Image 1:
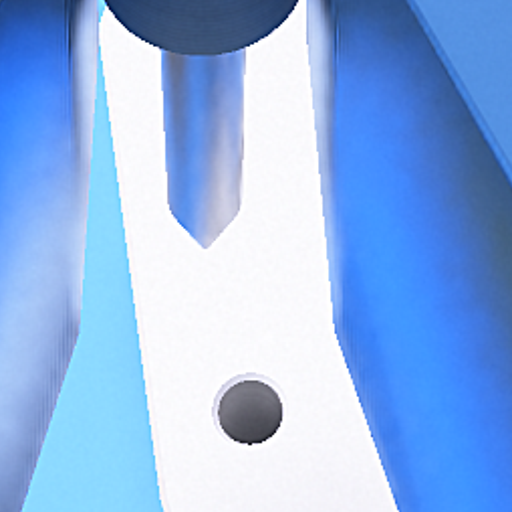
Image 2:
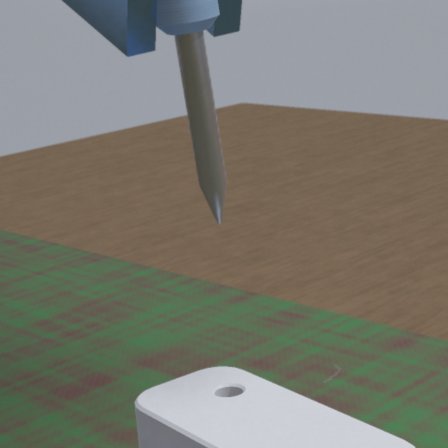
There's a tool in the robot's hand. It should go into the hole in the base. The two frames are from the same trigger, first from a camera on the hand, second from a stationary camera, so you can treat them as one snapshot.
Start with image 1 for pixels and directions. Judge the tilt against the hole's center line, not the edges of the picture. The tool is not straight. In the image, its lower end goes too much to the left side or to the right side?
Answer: left

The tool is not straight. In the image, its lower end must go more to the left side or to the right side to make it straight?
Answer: right

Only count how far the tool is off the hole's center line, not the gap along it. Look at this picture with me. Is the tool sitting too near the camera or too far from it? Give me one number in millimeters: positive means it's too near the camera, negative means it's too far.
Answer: -0.7 mm
